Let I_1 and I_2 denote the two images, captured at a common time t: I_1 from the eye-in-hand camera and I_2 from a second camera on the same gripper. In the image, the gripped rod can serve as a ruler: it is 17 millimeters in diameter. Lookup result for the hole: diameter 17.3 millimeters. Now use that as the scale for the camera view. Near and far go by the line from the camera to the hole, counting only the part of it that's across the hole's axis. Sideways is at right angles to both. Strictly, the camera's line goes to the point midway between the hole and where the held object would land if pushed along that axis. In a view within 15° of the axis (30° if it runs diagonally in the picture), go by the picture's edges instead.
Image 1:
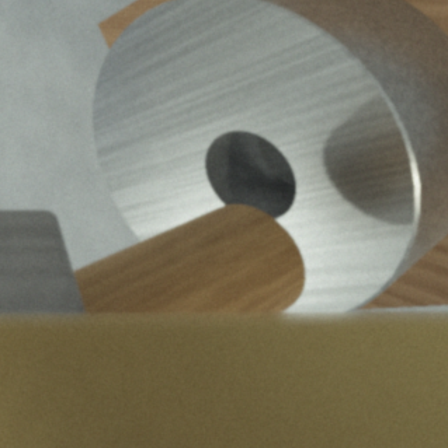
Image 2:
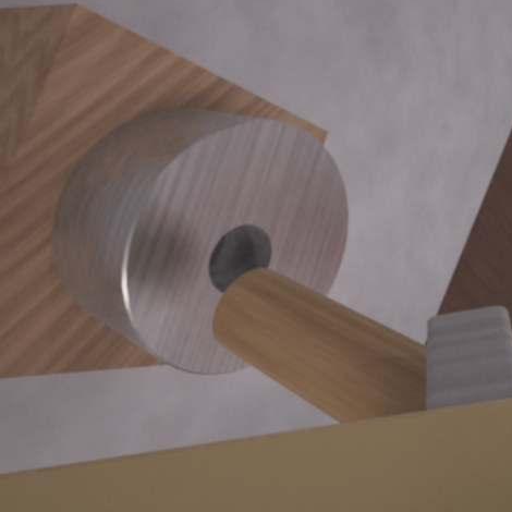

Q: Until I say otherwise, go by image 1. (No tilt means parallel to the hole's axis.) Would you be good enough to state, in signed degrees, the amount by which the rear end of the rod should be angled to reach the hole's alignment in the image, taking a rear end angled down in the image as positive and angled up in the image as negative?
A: +3°
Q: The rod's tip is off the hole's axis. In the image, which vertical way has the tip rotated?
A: Down
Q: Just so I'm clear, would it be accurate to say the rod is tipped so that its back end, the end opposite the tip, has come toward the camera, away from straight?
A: Yes
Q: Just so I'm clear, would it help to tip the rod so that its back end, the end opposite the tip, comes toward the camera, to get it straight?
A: No
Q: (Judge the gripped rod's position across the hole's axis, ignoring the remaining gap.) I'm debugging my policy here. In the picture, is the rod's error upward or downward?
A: Downward
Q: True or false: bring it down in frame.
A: False
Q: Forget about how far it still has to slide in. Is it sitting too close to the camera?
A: Yes
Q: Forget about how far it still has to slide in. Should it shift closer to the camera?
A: No
